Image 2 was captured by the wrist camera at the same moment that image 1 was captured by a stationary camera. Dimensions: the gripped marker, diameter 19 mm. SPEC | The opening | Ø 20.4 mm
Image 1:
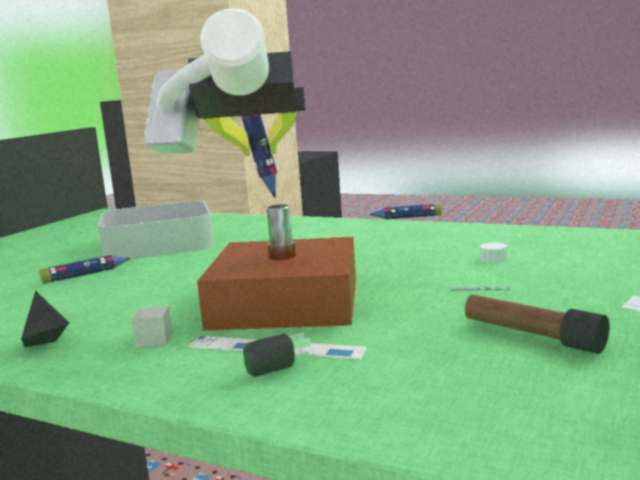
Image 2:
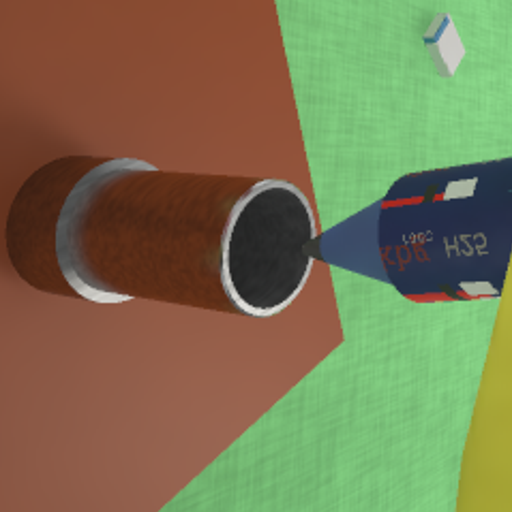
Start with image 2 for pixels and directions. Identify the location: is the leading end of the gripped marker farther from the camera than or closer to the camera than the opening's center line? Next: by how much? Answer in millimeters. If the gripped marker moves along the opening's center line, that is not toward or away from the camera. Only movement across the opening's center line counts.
3.1 mm closer
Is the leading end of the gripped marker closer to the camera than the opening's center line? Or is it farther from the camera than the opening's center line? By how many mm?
3.1 mm closer
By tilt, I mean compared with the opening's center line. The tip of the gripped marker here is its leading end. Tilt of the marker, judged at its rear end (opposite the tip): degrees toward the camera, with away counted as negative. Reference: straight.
6°
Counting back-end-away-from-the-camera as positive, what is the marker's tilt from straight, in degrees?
-6 degrees
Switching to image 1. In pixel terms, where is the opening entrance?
(277, 206)
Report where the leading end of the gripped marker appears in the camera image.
(274, 197)
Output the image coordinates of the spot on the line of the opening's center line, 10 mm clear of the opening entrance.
(277, 196)
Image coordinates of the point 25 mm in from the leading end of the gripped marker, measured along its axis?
(267, 173)
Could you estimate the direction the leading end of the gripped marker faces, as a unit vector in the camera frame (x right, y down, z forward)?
[0.26, 0.94, 0.24]
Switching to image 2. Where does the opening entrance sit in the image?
(272, 247)
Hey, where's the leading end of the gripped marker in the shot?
(305, 249)
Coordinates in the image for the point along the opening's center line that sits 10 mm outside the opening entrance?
(319, 253)
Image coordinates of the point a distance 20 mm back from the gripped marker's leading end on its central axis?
(403, 238)
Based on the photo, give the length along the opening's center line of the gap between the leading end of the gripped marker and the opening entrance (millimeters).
9.6
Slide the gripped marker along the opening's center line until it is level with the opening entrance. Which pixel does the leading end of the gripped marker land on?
(260, 244)
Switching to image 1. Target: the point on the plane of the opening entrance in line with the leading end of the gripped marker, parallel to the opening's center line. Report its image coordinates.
(275, 207)
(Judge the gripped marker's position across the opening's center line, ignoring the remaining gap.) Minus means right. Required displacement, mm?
-2.3 mm
